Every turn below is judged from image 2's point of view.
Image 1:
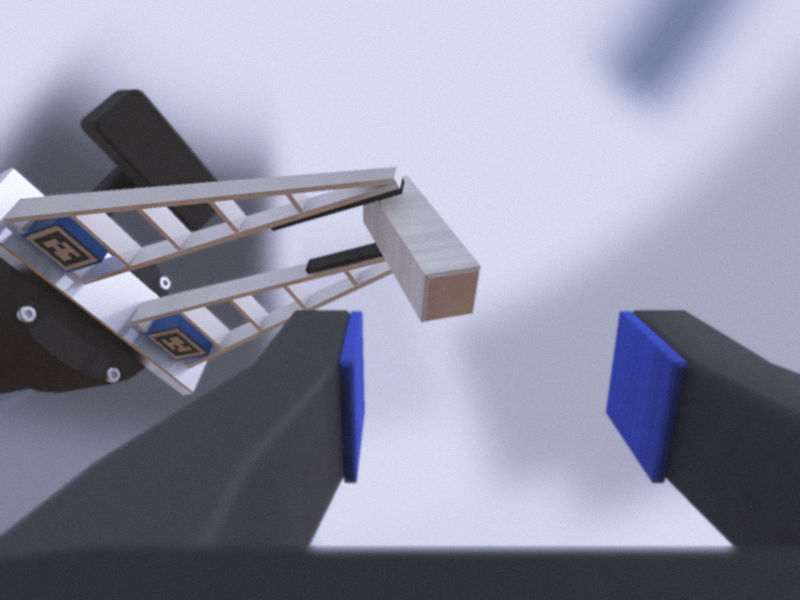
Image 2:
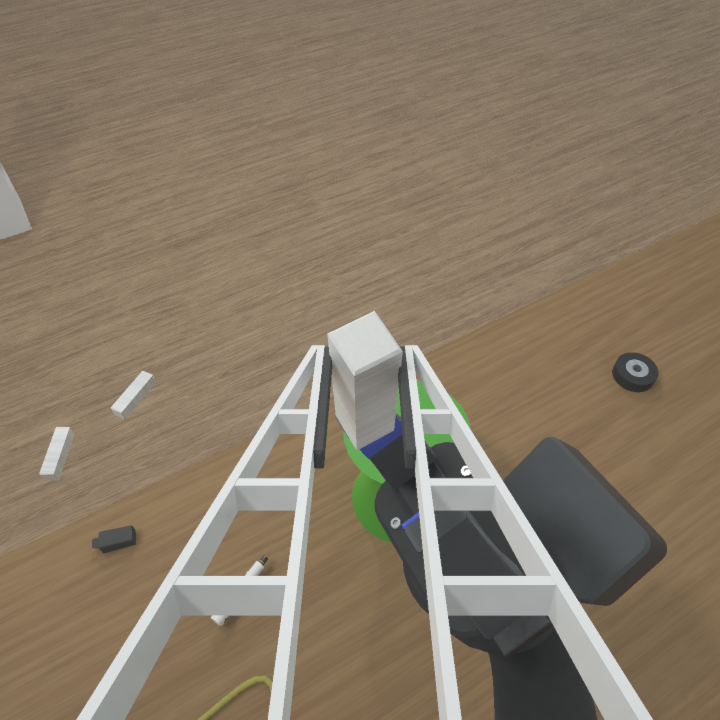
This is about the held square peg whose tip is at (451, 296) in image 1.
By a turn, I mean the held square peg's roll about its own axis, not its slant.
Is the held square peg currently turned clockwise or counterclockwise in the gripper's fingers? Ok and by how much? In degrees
counterclockwise, 30°

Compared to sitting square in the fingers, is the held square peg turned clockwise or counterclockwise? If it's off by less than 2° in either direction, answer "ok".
counterclockwise

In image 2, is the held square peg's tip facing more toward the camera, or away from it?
away
